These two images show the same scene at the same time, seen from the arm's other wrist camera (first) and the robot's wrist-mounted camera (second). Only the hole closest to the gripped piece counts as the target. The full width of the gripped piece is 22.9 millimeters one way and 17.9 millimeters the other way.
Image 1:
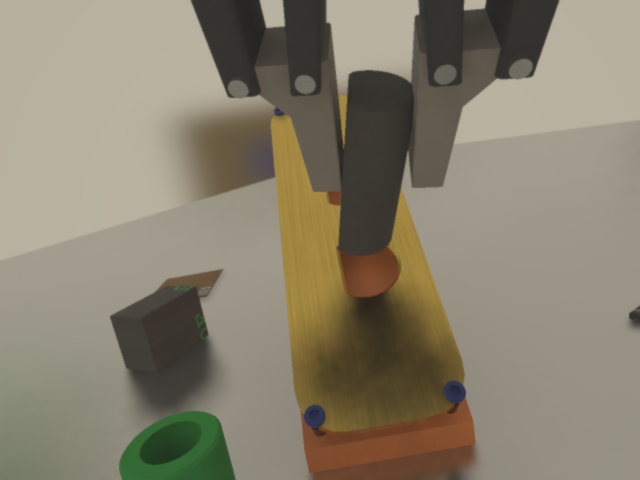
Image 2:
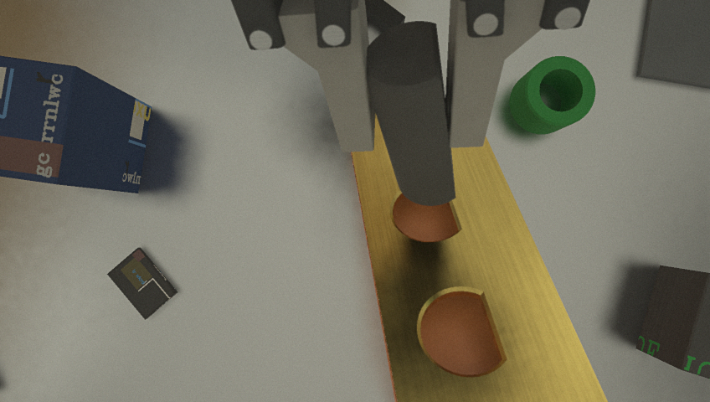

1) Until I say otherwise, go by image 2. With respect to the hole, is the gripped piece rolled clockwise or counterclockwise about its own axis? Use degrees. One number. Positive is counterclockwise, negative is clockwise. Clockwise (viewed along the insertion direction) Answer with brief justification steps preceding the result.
Across its tip, its midline runs from x=408, y=179 to x=458, y=173
Matched to the hole, that would run from x=409, y=183 to x=457, y=170
So it's rolled about 11° clockwise
So: -11
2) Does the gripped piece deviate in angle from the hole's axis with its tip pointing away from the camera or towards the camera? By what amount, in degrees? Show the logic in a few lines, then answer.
If it were straight, the gripped piece would be seen about 41° from end-on
It's seen about 34° from end-on
Its back end leans 41 - 34 = 7° towards the camera, so its tip points away from the camera
So: 7° away
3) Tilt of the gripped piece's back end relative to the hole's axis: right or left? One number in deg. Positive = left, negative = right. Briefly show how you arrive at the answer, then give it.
Tip at x=433, y=176
50 mm back along its center line: x=410, y=57
If it were straight, that would be at x=436, y=36
The difference has a component of 25.4 px left
At about 4.33 px/mm, that's 25.4 / 4.33 = 5.9 mm
Its back end leans asin(5.9 / 50) = 7° that way, so its tip points right
So: 7
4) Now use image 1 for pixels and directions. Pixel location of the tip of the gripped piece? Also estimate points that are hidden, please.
x=358, y=233
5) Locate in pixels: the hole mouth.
x=363, y=265
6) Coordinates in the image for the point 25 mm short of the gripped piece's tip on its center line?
x=364, y=173
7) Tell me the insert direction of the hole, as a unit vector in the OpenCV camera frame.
[0.11, 0.62, 0.78]
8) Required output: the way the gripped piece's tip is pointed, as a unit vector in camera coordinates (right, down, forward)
[-0.02, 0.72, 0.70]
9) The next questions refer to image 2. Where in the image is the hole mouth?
x=428, y=209
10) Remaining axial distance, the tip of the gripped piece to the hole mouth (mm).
18.0 mm
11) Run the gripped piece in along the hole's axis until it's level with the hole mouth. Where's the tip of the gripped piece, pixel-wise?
x=432, y=210
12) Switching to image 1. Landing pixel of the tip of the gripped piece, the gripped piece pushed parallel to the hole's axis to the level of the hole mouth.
x=360, y=263
